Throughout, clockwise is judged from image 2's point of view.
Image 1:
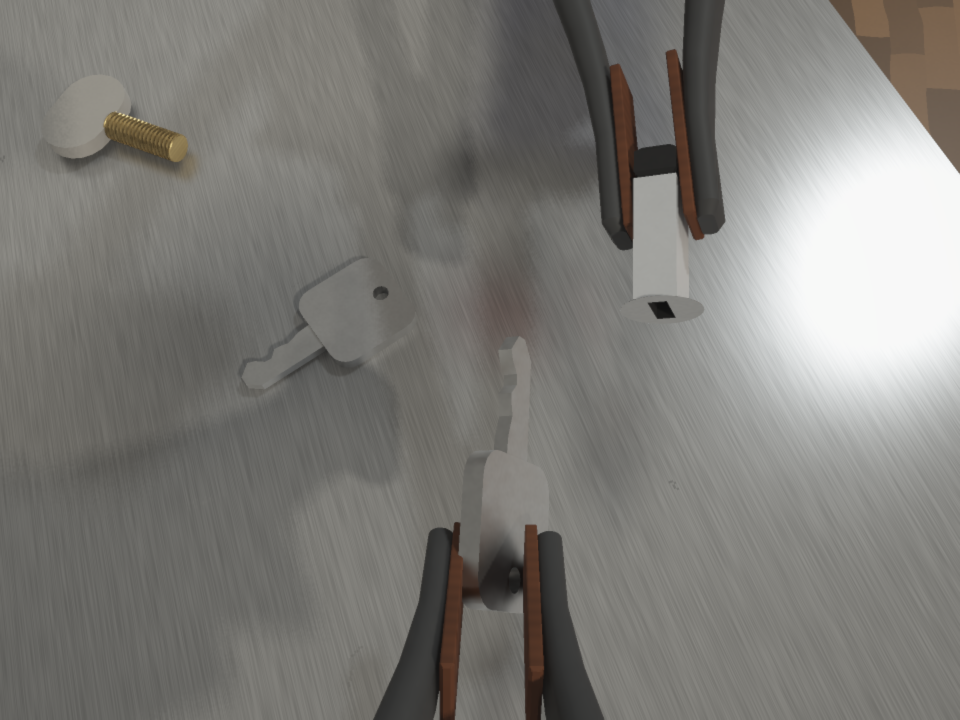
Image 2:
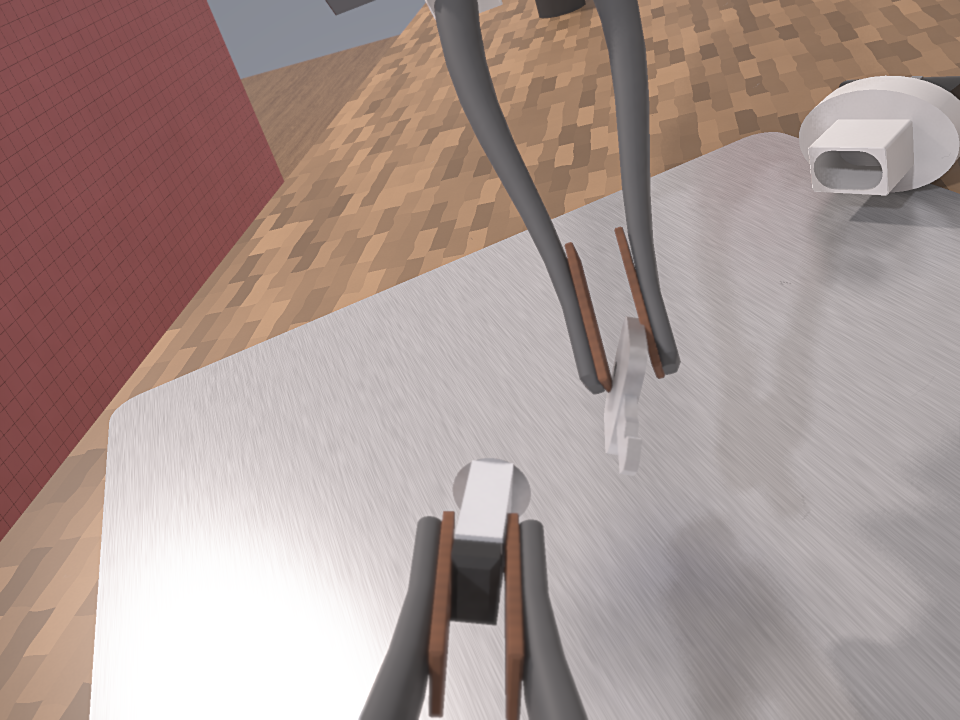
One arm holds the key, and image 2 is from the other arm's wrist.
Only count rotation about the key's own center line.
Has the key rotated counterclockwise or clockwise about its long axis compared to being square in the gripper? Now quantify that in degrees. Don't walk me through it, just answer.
Clockwise, 27.5 degrees

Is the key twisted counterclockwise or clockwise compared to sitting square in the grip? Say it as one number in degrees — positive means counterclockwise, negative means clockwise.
-27.5
